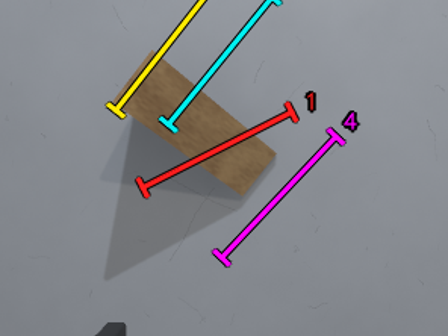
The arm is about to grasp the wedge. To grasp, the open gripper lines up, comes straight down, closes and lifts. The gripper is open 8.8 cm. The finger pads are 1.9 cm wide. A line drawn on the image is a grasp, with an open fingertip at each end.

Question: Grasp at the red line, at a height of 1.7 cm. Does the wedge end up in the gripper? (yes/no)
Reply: no
